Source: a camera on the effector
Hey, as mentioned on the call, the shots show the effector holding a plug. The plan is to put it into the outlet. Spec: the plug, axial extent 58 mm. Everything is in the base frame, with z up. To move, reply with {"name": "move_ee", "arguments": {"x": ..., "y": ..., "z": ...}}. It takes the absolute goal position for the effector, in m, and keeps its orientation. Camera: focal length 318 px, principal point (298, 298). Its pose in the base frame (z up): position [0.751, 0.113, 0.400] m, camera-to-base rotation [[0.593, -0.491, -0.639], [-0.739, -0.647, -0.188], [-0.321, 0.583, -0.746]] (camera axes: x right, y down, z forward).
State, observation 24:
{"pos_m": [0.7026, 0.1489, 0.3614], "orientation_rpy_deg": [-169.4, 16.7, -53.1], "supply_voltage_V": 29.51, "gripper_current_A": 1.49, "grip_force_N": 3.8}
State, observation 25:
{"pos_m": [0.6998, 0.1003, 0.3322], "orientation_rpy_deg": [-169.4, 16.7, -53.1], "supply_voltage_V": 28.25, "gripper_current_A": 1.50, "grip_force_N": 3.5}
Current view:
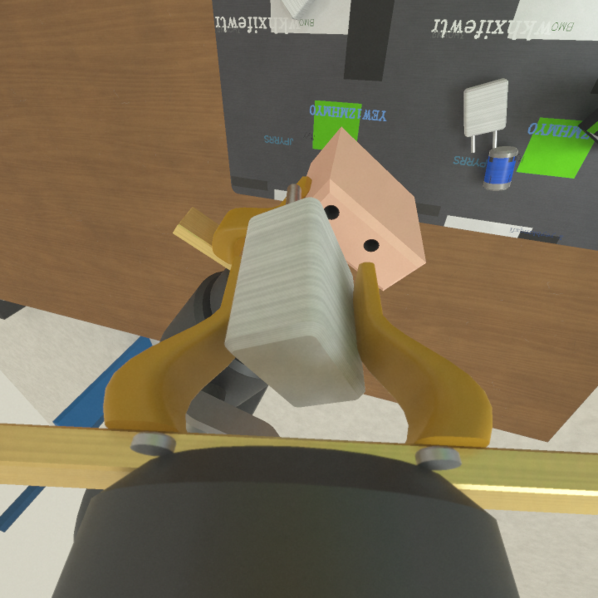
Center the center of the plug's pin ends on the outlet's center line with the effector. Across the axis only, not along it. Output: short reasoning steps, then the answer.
Now at [0.6998, 0.1003, 0.3322]
Move by [0.0042, -0.0160, -0.0033]
x: 0.6998 + 0.0042 = 0.7040
y: 0.1003 - 0.0160 = 0.0843
z: 0.3322 - 0.0033 = 0.3289
Answer: {"name": "move_ee", "arguments": {"x": 0.7040, "y": 0.0843, "z": 0.3289}}

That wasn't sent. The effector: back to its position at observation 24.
{"name": "move_ee", "arguments": {"x": 0.7026, "y": 0.1489, "z": 0.3614}}

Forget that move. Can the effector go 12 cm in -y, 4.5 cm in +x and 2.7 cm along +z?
{"name": "move_ee", "arguments": {"x": 0.7448, "y": -0.0197, "z": 0.3592}}
